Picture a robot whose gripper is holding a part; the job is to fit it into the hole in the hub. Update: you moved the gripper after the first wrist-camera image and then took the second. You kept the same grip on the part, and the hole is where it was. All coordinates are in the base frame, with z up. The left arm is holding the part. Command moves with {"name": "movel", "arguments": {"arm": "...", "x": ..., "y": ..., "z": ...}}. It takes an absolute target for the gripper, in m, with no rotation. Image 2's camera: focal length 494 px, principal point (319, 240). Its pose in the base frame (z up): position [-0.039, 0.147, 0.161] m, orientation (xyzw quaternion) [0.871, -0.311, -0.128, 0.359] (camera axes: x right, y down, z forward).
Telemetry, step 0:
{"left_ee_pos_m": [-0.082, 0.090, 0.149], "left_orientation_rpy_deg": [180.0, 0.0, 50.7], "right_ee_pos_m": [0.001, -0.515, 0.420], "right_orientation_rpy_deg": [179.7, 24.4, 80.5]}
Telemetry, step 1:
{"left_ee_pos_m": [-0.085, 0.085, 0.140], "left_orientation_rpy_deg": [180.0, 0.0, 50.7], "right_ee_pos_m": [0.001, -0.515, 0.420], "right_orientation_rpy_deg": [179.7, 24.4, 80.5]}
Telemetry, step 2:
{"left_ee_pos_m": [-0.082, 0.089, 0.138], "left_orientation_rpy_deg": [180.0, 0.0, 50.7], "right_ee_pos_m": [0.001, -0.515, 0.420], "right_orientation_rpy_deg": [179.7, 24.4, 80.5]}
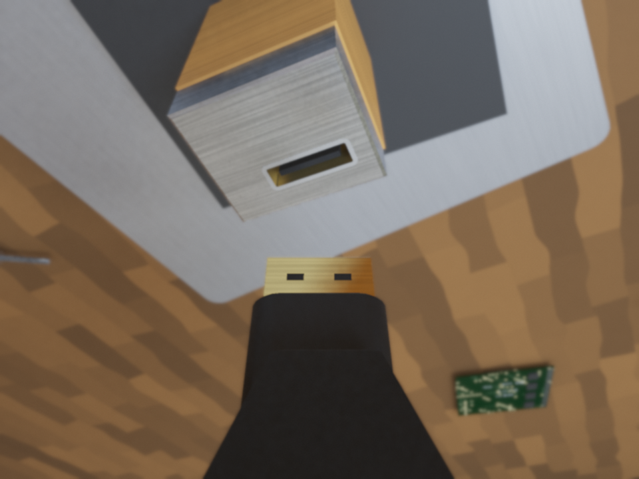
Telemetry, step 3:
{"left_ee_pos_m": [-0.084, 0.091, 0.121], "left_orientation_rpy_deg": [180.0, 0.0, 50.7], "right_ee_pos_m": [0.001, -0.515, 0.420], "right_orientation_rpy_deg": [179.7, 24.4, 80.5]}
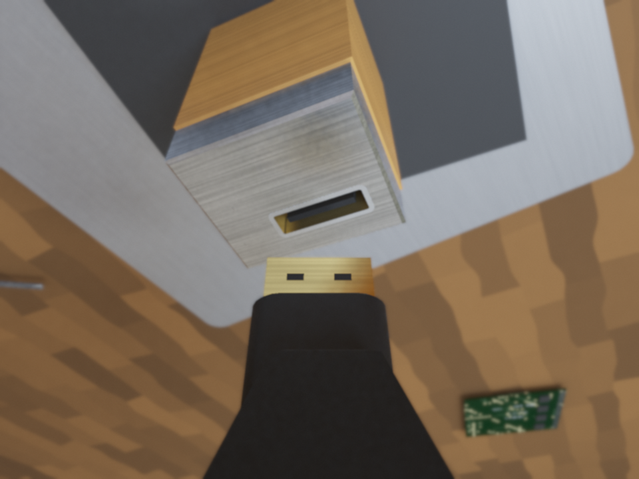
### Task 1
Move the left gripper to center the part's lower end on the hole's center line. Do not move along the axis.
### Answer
{"name": "movel", "arguments": {"arm": "left", "x": -0.084, "y": 0.090, "z": 0.121}}
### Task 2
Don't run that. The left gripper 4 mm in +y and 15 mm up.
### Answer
{"name": "movel", "arguments": {"arm": "left", "x": -0.084, "y": 0.095, "z": 0.136}}
